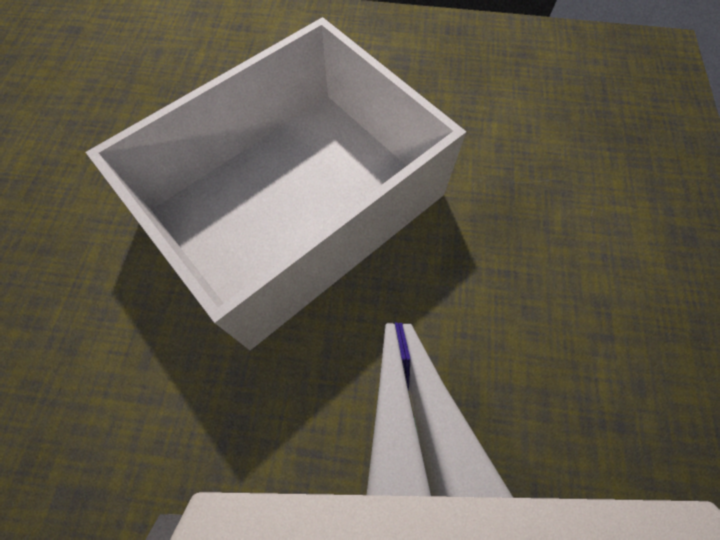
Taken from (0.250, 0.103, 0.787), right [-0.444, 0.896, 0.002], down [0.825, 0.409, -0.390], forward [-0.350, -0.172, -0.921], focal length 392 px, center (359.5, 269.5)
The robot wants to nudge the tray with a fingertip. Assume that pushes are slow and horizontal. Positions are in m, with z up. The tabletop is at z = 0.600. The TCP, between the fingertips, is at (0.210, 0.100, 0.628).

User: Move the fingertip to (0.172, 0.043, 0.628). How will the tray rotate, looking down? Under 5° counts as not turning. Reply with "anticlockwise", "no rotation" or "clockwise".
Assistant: no rotation
